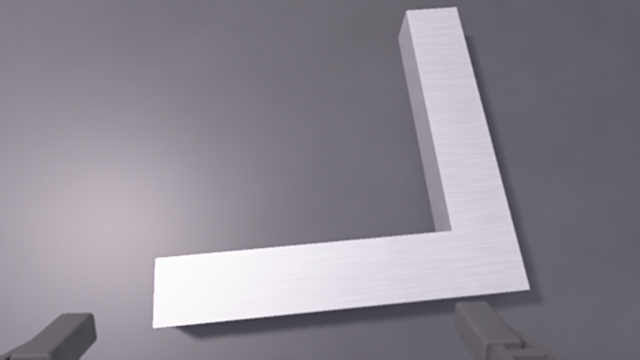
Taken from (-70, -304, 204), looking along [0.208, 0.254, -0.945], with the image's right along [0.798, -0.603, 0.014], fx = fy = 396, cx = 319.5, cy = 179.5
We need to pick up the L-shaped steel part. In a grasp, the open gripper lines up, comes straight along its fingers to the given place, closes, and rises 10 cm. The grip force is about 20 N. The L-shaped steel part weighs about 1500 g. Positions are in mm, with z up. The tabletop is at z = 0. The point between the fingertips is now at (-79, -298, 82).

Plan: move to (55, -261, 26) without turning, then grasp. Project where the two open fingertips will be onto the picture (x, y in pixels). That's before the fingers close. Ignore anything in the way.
(358, 94) and (556, 91)

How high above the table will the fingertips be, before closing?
26 mm

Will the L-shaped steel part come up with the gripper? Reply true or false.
false

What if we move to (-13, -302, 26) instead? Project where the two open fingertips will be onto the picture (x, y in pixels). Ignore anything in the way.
(300, 236) and (525, 230)

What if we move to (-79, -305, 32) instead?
(169, 337) and (425, 329)

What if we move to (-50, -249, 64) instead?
(133, 163) and (405, 158)
